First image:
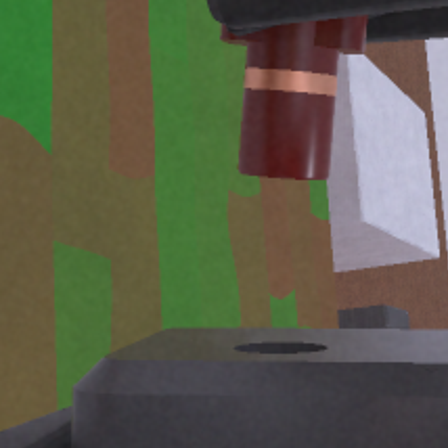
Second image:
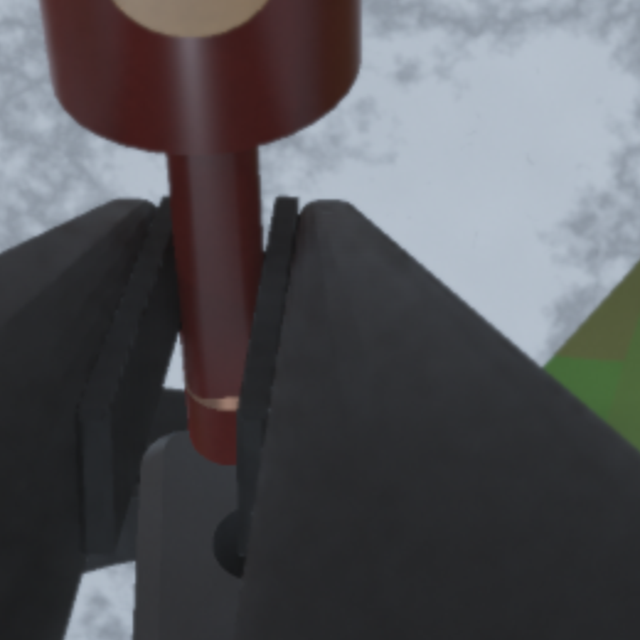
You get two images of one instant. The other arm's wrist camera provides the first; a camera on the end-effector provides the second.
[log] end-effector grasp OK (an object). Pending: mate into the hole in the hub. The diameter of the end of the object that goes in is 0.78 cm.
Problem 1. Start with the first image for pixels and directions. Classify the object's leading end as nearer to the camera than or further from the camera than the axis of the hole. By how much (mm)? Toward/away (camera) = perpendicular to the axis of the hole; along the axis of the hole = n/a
2.4 mm nearer

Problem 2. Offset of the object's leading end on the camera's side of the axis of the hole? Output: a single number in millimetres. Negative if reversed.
2.4

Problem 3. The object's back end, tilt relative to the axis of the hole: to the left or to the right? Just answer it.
Right

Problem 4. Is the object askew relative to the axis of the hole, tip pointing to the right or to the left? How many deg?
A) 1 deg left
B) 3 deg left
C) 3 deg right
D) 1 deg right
B

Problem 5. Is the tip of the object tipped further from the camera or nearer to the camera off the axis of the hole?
Further
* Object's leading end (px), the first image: (283, 176)
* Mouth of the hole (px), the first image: (280, 347)
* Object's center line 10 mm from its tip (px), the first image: (292, 59)
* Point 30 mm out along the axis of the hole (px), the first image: (286, 4)
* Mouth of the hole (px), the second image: (257, 541)
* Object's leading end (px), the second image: (234, 428)
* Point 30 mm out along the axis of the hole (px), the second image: (267, 289)
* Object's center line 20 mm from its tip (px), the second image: (222, 259)
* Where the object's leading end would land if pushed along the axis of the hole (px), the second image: (231, 546)
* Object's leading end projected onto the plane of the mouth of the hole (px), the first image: (281, 351)

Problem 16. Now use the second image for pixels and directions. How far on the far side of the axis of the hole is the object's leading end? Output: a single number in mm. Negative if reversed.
-0.5
